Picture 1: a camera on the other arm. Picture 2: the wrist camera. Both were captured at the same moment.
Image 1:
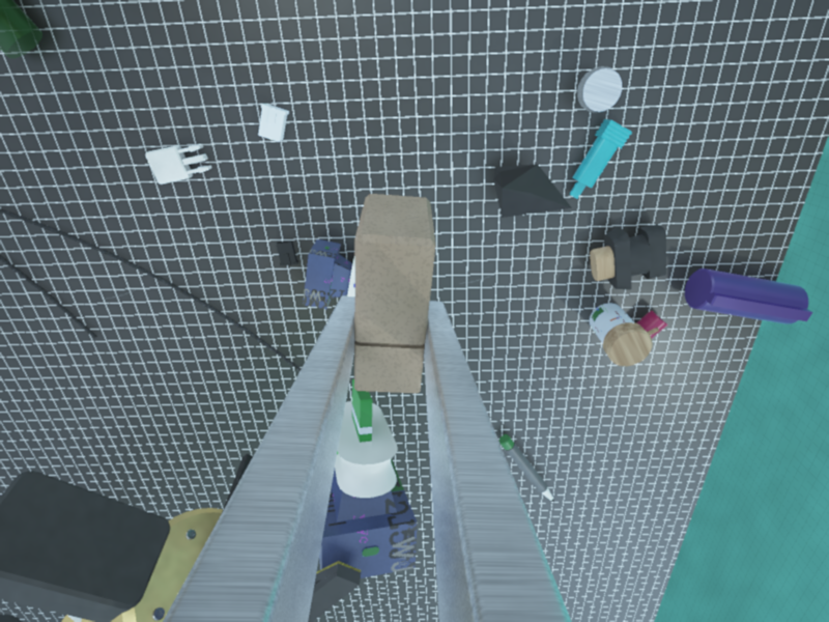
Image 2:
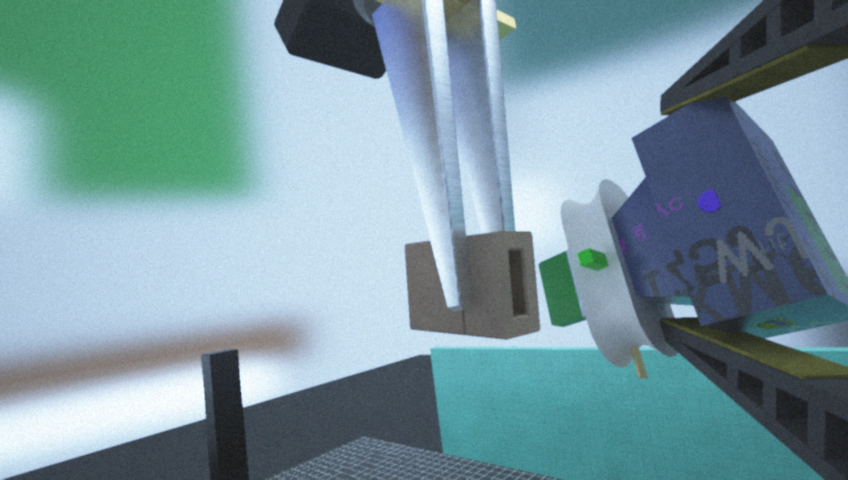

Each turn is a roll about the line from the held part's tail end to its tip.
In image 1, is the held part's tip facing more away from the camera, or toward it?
Toward
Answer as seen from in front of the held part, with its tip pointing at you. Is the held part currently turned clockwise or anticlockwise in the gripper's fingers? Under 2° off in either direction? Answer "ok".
Anticlockwise
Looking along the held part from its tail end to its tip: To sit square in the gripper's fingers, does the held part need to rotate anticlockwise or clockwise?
Anticlockwise
